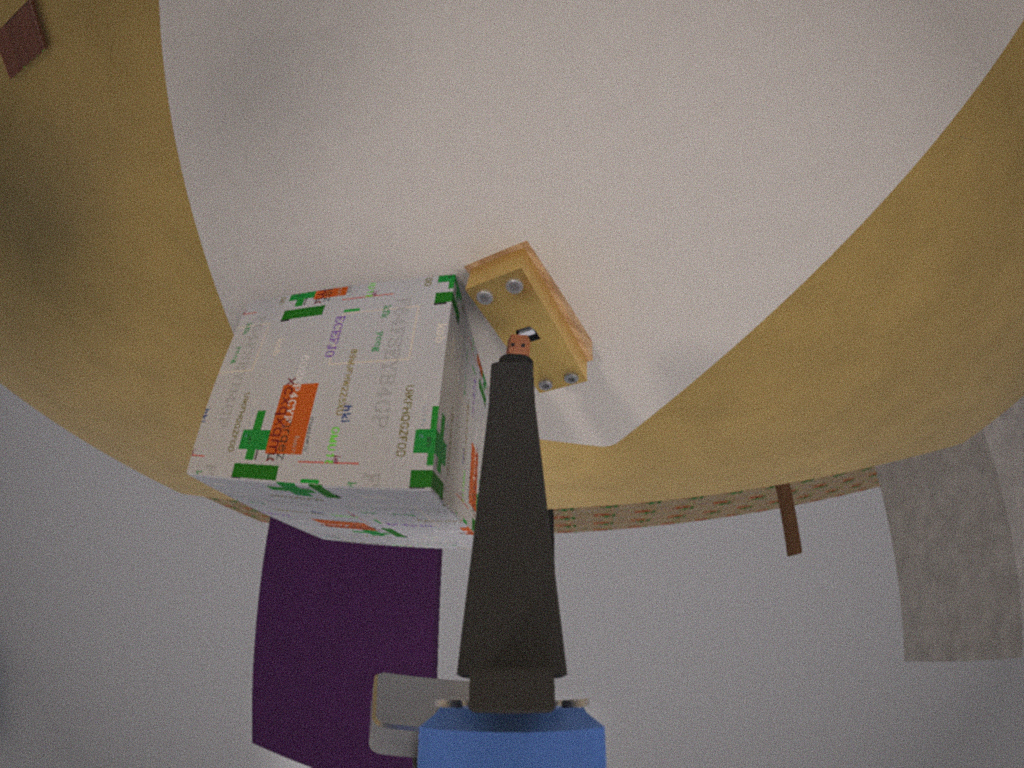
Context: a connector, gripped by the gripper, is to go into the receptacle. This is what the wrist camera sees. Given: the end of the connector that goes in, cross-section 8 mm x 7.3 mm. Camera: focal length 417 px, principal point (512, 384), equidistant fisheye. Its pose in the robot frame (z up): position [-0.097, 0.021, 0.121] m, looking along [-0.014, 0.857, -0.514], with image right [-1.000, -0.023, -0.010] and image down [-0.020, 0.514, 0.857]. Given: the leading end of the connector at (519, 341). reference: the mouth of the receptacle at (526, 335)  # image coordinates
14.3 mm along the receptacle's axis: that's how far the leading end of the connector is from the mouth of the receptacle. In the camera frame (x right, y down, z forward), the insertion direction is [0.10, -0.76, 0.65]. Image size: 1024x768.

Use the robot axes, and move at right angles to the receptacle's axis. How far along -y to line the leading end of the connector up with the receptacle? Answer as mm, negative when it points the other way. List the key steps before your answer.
Move right ≈ 2.5 mm, along [-0.99, 0.03, 0.10]
Move to the far side ≈ 9.6 mm, along [0.04, 0.99, 0.16]
y: 2.5 × 0.03 + 9.6 × 0.99 = 9.6 mm
So: -9.6

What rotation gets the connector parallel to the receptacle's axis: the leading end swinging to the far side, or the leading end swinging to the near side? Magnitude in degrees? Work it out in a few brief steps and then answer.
Leading end at (519, 341)
10 mm back along its center line: (516, 361)
If it were straight, that would be at (516, 362)
The difference has a component of 0.7 px to the near side
At about 2.02 px/mm, that's 0.7 / 2.02 = 0.3 mm
Its tail end leans asin(0.3 / 10) = 2° that way, so its leading end points to the far side
So: 2° to the near side

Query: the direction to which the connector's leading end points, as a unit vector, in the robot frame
[-0.09, 0.20, -0.98]

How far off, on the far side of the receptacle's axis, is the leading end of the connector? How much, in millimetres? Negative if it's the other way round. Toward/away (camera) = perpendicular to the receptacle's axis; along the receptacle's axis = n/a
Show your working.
Leading end at (519, 341), receptacle at (526, 335)
Gap along the axis ≈ 14.3 mm
Pushed straight in, it lands at (522, 316)
Its miss has a component of 18.4 px to the near side
Scale that way ≈ 1.92 px/mm
Offset = 18.4 / 1.92 = 9.6 mm
So: -9.6

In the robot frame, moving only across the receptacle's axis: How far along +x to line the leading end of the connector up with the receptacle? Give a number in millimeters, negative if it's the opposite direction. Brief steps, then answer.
Move right ≈ 2.5 mm, along [-0.99, 0.03, 0.10]
Move to the far side ≈ 9.6 mm, along [0.04, 0.99, 0.16]
x: 2.5 × -0.99 + 9.6 × 0.04 = -2.1 mm
So: -2.1

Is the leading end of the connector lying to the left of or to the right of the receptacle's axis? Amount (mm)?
2.5 mm left

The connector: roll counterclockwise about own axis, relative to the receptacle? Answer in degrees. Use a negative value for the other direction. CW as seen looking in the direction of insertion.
-28

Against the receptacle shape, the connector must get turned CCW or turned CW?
CCW

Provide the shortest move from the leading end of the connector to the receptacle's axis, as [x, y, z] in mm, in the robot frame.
[-2.1, 9.5, 1.8]

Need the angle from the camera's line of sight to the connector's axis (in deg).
42

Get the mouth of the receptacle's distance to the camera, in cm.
16.6 cm

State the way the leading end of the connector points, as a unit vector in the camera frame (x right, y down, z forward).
[0.10, -0.73, 0.67]
